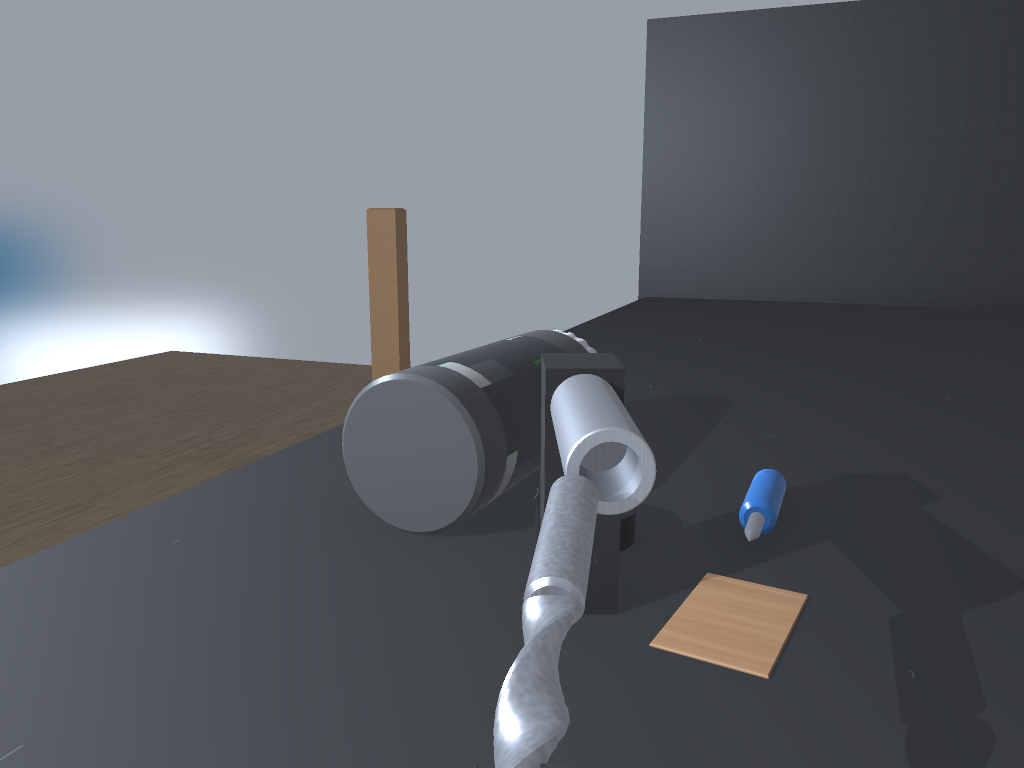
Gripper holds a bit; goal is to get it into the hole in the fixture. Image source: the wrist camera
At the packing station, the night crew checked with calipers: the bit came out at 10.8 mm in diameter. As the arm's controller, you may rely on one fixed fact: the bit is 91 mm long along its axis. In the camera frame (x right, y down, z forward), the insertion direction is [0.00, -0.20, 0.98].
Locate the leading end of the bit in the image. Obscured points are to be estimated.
[574, 494]

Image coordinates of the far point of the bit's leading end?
[580, 510]

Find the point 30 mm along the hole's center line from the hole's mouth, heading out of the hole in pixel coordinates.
[630, 521]

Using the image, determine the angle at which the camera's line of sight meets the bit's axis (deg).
28.9

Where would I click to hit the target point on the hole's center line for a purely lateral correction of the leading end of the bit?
[612, 476]

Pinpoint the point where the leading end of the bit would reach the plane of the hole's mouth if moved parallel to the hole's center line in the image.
[573, 489]

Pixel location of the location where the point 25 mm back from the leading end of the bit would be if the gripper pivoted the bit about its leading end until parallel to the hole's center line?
[585, 538]

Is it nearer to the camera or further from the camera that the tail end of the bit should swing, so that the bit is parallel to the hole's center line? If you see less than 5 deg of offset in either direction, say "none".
nearer

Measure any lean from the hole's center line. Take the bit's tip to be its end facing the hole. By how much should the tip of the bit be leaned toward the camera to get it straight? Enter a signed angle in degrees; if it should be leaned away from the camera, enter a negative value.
-6.0°

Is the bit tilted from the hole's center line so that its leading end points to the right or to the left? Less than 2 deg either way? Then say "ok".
right

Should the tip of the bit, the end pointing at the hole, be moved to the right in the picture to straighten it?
No

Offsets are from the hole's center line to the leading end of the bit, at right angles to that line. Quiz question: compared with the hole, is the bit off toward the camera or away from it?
Away from it

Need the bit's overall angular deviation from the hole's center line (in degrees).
13.4
